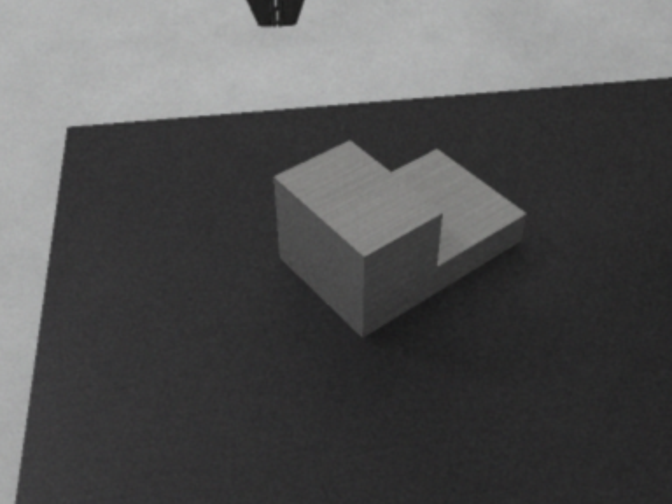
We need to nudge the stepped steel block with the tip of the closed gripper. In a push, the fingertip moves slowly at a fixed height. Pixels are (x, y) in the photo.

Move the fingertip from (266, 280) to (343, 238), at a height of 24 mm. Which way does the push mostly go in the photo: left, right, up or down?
right

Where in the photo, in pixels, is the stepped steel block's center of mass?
(383, 230)

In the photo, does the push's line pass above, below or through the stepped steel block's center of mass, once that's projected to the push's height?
Through it

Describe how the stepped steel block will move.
It slides along with almost no turn.
